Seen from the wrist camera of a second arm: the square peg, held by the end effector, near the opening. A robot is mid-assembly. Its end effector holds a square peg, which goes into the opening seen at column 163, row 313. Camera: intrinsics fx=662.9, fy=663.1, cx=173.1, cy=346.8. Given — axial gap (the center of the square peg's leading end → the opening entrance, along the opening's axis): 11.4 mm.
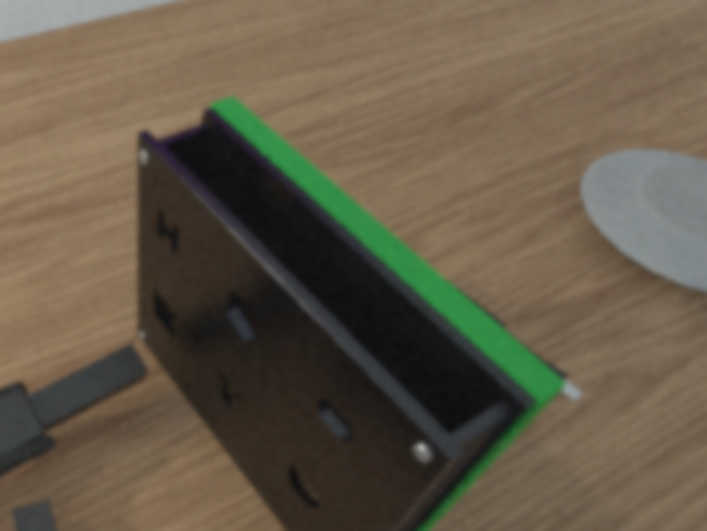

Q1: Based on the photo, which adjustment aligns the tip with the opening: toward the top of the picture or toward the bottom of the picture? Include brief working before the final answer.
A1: Tip at [138, 361], opening at [163, 313]
Gap along the axis ≈ 11.4 mm
Pushed straight in, it lands at [162, 349]
Its miss has a component of 32.3 px toward the bottom of the picture
Scale that way ≈ 2.57 px/mm
Offset = 32.3 / 2.57 = 12.6 mm
Answer: up

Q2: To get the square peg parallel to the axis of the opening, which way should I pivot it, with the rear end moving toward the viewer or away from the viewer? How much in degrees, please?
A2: toward, 2°

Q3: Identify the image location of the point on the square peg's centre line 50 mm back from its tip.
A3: [23, 421]

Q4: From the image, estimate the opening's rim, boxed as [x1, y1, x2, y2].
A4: [152, 287, 175, 339]

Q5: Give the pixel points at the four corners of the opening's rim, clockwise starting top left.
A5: [153, 287], [175, 314], [173, 339], [152, 313]

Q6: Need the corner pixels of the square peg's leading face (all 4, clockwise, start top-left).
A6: [131, 342], [149, 370], [144, 380], [128, 353]

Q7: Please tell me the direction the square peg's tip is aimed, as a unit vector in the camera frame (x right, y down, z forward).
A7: [0.84, -0.44, 0.33]

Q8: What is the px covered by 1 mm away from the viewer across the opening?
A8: 1.0

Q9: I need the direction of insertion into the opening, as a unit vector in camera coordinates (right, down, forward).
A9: [0.84, -0.41, 0.35]

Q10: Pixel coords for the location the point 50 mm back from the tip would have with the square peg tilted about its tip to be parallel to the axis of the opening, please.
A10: [22, 418]

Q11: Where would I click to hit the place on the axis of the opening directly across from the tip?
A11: [137, 325]
